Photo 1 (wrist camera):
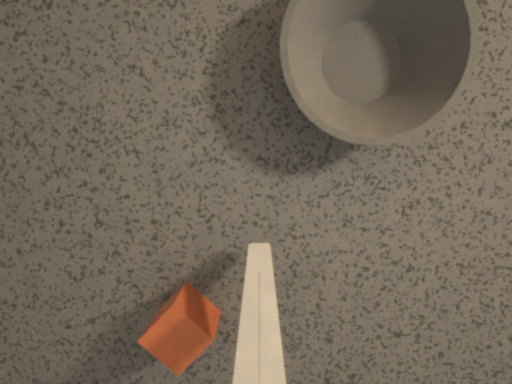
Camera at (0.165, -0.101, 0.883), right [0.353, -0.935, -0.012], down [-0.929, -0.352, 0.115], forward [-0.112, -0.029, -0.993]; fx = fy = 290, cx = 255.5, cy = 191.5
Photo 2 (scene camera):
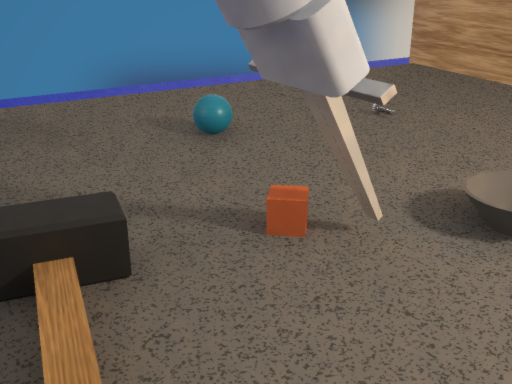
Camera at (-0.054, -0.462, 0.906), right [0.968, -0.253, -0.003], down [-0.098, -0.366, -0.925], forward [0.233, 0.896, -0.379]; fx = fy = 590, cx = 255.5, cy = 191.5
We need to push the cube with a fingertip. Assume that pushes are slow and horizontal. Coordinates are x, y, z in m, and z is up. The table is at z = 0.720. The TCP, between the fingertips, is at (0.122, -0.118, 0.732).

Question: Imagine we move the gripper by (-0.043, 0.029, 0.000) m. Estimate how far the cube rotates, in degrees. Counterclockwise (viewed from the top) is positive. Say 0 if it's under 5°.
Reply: 30
